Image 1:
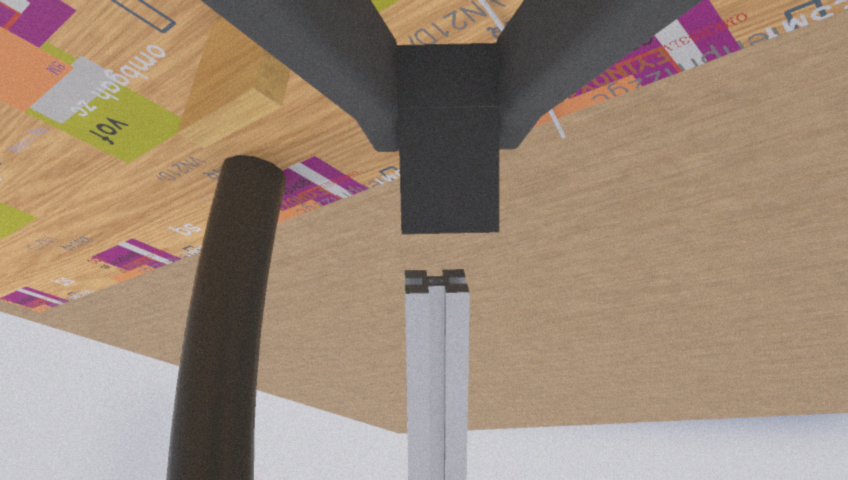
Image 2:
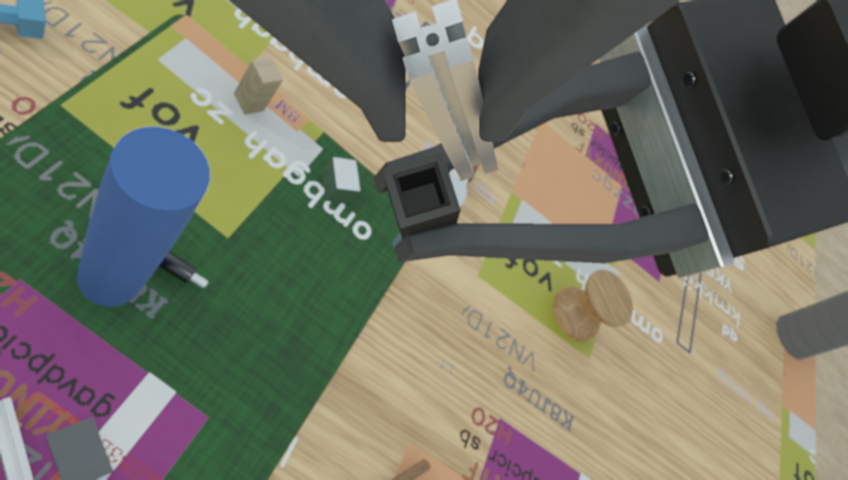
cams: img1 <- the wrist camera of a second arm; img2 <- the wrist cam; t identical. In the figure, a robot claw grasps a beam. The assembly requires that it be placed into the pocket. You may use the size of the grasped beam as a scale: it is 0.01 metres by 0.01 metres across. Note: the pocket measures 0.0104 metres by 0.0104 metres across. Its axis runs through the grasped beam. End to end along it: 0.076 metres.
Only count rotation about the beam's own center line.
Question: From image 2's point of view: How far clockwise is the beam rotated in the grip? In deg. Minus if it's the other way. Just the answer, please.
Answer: -15
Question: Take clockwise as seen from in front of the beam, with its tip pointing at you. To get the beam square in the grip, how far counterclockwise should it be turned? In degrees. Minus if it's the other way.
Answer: 15
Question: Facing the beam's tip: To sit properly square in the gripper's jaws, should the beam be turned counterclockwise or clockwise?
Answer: Counterclockwise
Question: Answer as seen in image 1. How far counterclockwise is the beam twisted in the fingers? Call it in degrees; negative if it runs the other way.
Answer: -15
